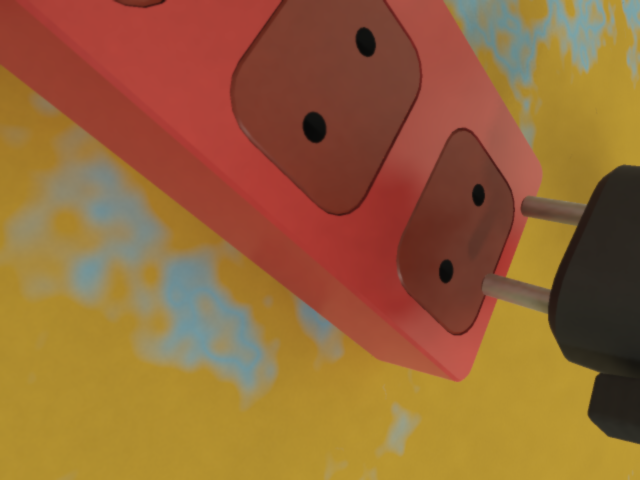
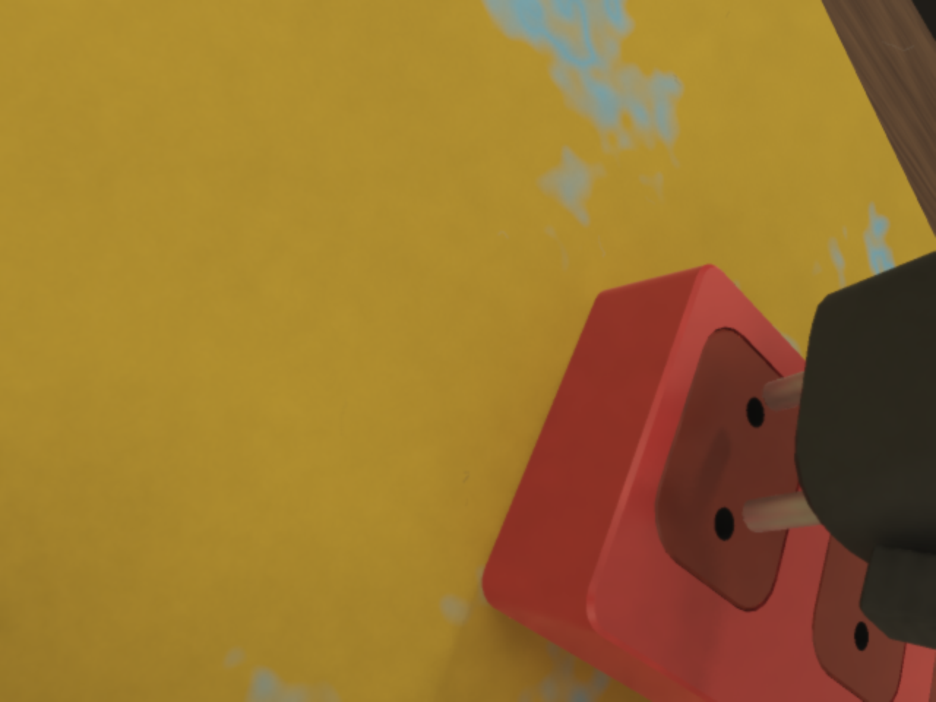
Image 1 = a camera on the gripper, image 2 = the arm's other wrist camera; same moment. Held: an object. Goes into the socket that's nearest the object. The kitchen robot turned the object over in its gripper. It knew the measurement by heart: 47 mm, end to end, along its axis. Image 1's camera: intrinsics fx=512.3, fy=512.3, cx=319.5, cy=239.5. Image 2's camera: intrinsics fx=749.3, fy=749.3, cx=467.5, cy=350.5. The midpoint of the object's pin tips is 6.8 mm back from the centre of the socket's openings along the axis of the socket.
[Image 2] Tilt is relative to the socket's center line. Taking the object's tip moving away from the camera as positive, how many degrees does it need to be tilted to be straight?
-6°
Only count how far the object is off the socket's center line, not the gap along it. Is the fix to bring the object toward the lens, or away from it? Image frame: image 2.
Away from the lens, 5 mm.
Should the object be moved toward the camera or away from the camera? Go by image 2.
away from the camera
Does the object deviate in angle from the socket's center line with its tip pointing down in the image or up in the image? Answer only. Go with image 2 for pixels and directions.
Down
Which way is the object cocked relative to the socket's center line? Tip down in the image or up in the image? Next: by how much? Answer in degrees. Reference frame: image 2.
10° down
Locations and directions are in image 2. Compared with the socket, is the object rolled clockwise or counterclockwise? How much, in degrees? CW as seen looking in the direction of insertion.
1° counterclockwise
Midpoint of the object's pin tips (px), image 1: (505, 243)
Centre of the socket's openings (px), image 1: (462, 232)
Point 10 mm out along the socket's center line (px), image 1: (508, 232)
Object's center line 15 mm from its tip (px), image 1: (583, 261)
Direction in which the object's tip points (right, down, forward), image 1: [-0.70, -0.21, 0.68]
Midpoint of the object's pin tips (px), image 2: (761, 454)
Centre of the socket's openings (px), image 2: (740, 466)
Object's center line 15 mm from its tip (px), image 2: (859, 432)
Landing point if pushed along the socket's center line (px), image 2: (720, 454)
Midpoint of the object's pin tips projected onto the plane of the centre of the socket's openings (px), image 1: (475, 242)
